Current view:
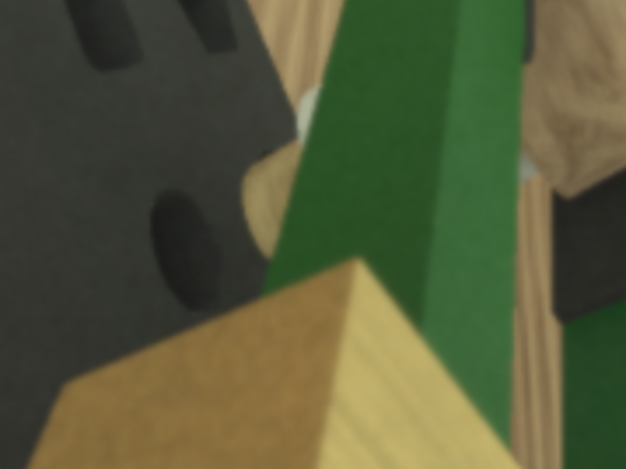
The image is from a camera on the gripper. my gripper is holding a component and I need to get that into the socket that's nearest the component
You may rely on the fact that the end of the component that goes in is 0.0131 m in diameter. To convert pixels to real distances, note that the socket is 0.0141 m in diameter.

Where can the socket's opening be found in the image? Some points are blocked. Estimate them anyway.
(188, 249)
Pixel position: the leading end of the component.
(270, 217)
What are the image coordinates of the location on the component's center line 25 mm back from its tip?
(442, 118)
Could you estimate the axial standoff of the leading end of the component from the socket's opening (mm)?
6.7 mm
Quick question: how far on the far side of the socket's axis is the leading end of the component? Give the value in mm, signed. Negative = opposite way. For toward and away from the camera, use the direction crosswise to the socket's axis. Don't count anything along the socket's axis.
8.6
